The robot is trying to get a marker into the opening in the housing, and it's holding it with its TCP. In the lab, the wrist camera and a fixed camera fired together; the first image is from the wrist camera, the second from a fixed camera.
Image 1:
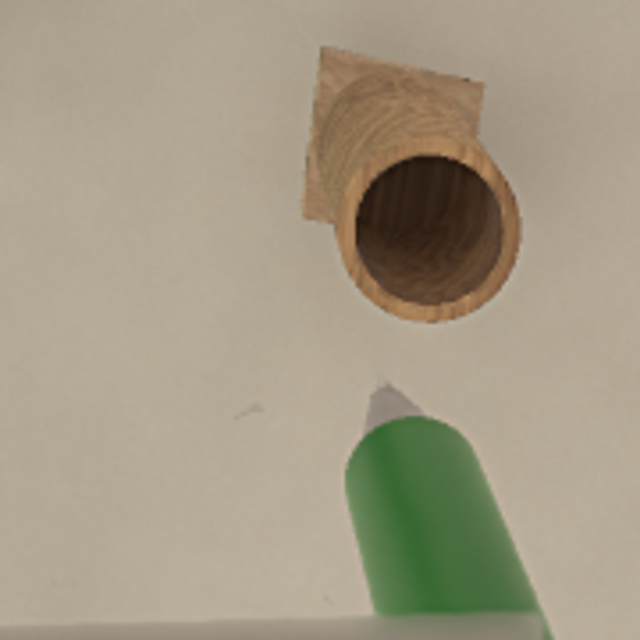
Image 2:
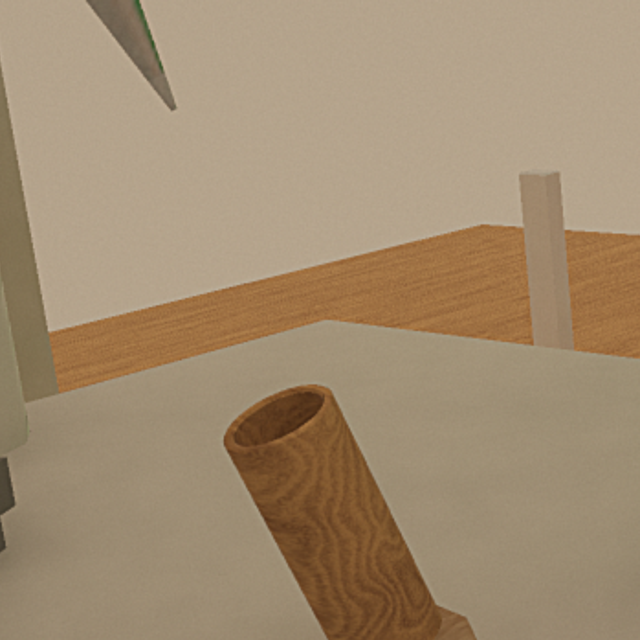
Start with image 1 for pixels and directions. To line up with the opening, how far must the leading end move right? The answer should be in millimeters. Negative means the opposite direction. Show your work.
Leading end at [380, 381], opening at [430, 232]
Gap along the axis ≈ 59.8 mm
Pushed straight in, it lands at [343, 244]
Its miss has a component of 87.8 px left
Scale that way ≈ 7.9 px/mm
Offset = 87.8 / 7.9 = 11.1 mm
=> 11.1

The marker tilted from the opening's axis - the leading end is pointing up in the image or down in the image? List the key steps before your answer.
Leading end at [380, 381]
50 mm back along its center line: [448, 589]
If it were straight, that would be at [431, 572]
The difference has a component of 18.8 px down in the image
At about 12.13 px/mm, that's 18.8 / 12.13 = 1.5 mm
Its back end leans asin(1.5 / 50) = 2° that way, so its leading end points up in the image
=> Up

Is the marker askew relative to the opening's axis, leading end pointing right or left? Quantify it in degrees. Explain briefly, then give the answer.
Leading end at [380, 381]
50 mm back along its center line: [448, 589]
If it were straight, that would be at [431, 572]
The difference has a component of 16.4 px right
At about 13.09 px/mm, that's 16.4 / 13.09 = 1.3 mm
Its back end leans asin(1.3 / 50) = 1° that way, so its leading end points left
=> 1° left

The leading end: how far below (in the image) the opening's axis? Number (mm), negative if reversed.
1.1
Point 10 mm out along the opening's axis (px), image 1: [438, 250]
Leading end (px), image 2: [174, 109]
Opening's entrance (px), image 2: [277, 416]
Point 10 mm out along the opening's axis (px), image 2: [255, 373]
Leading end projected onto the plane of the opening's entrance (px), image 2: [310, 384]

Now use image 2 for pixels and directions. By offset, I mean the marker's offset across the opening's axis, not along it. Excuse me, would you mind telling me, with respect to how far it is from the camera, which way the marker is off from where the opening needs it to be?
Too far from the camera

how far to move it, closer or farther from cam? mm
closer, 7.1 mm
